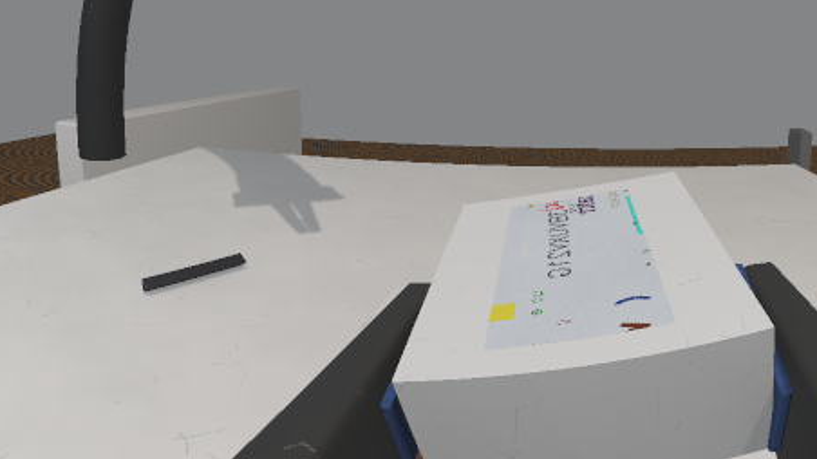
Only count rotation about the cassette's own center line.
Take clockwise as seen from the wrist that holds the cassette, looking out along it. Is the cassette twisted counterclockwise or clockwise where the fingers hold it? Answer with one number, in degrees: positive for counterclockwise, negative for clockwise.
4.2
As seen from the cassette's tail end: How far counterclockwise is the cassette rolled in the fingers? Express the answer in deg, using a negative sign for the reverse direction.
4.2
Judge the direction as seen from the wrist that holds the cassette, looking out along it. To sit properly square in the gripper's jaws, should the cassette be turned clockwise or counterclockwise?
clockwise
